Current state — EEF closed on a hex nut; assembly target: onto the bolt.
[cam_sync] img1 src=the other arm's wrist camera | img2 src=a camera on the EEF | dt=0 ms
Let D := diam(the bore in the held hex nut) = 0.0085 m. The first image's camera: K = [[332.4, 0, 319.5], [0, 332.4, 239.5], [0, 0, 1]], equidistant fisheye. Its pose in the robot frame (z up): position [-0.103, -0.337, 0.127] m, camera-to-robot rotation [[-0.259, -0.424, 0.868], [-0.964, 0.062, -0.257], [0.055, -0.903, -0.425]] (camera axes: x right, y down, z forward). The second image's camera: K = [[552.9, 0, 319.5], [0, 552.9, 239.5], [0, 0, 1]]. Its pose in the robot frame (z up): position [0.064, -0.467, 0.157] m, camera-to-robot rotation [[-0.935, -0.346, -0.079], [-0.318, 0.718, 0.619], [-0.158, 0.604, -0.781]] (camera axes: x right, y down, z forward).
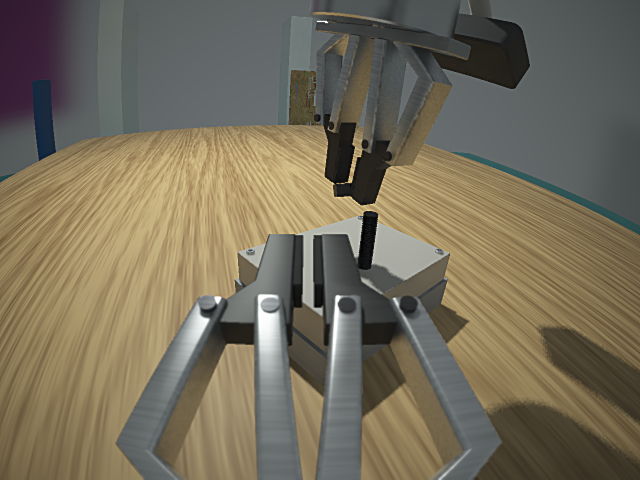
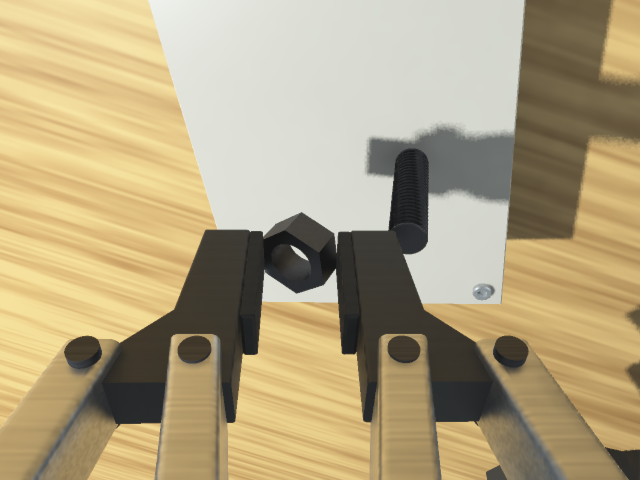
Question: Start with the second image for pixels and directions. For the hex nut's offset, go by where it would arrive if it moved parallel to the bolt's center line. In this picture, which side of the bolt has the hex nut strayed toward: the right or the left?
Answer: It has strayed toward the left.
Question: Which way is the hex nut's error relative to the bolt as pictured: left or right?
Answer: Left
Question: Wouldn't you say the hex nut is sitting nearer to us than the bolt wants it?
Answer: No
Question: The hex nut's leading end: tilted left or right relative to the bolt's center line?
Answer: Right
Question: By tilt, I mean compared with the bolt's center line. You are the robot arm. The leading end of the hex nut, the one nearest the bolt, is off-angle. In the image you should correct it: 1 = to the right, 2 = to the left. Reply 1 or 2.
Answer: 2
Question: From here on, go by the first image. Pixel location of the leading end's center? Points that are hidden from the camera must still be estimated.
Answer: (347, 195)
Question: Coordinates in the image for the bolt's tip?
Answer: (370, 213)
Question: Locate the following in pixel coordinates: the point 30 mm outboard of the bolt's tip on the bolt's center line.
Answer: (377, 154)
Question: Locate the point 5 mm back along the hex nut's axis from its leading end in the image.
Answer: (346, 186)
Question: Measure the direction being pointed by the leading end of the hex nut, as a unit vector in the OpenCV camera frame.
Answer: [0.10, 0.98, 0.18]
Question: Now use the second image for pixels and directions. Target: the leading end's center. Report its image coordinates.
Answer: (307, 243)
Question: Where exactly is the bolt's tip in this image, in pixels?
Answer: (407, 239)
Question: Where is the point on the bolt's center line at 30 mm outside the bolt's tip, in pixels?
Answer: (400, 357)
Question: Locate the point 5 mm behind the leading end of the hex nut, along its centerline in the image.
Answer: (295, 257)
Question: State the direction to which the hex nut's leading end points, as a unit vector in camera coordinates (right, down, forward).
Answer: [0.44, -0.54, 0.72]
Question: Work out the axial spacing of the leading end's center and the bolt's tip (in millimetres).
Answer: 3.5 mm
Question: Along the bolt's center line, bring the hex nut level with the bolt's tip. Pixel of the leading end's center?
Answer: (310, 232)
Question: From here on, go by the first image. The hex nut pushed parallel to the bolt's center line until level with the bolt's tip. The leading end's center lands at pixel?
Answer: (346, 202)
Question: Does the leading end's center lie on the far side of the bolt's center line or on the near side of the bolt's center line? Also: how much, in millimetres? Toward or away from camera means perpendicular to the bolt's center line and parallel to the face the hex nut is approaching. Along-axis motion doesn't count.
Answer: Far side, 14.0 mm
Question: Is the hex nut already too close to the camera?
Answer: No
